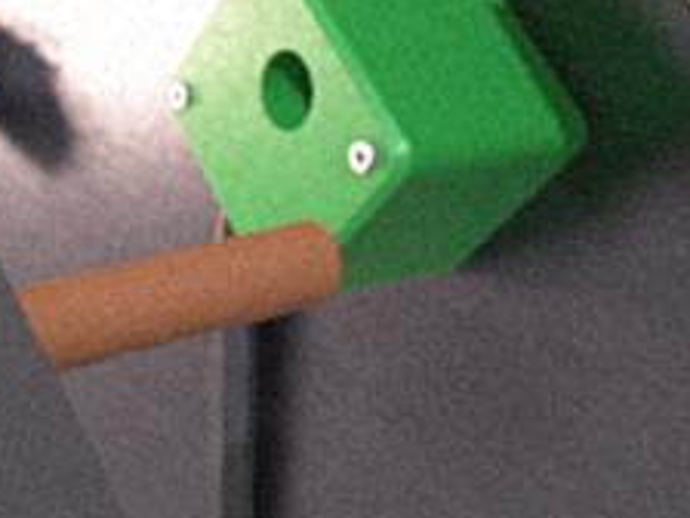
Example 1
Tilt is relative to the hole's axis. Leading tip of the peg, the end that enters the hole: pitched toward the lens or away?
Toward the lens

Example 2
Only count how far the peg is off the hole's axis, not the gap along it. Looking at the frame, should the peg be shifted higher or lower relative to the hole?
Higher

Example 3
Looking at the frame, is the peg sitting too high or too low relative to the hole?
Too low

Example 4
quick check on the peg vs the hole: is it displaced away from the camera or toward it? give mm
toward the camera, 11.9 mm

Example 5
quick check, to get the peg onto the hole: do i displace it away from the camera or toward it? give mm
away from the camera, 11.9 mm

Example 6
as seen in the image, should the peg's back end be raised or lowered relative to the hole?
it should be raised.

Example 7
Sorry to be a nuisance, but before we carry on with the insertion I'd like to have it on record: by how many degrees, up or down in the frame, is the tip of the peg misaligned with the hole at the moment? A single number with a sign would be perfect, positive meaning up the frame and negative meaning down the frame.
+4.0°
